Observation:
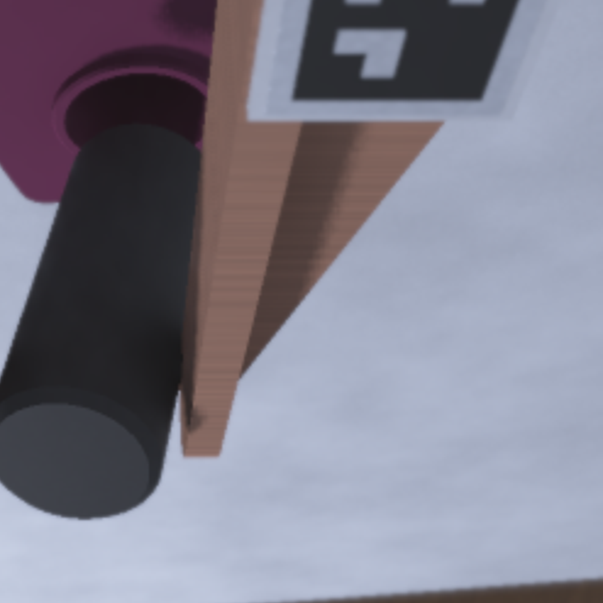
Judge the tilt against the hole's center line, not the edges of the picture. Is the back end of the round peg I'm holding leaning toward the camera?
Yes.
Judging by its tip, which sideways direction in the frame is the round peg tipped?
Right
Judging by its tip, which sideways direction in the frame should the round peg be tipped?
Left
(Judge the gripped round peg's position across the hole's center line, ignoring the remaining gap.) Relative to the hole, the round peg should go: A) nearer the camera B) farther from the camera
B
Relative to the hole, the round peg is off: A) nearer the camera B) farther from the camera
A
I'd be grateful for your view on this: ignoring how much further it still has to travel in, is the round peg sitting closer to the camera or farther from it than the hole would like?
closer
